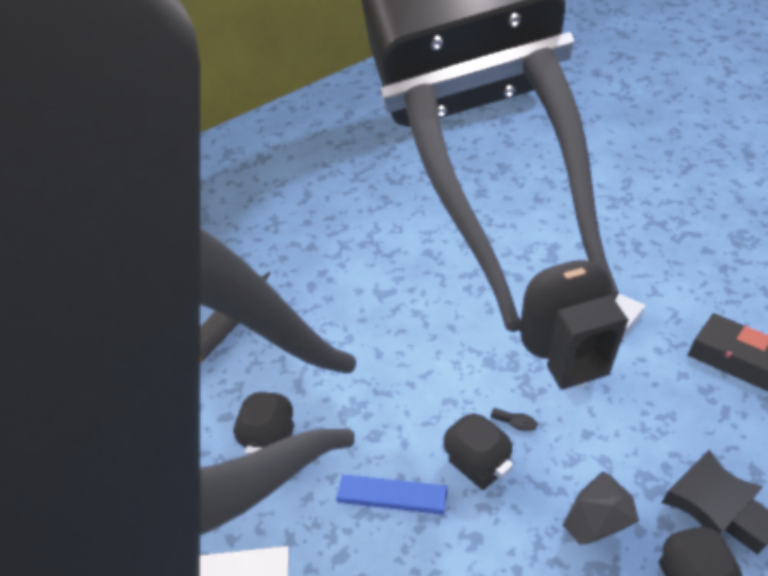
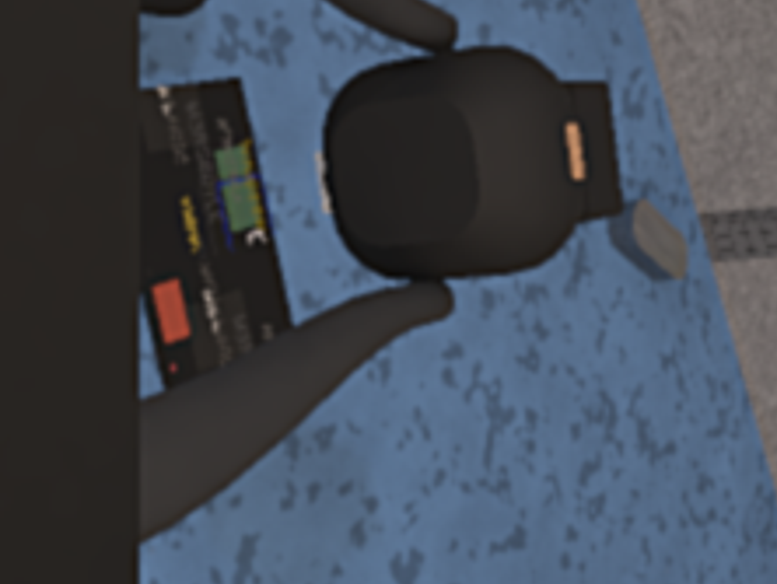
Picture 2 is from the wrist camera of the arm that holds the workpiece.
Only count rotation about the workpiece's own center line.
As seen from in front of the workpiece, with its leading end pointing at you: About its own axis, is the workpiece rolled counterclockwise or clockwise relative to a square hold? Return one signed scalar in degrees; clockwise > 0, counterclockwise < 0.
6

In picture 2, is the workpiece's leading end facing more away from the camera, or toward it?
away

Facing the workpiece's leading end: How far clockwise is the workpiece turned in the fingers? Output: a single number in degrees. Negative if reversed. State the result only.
6
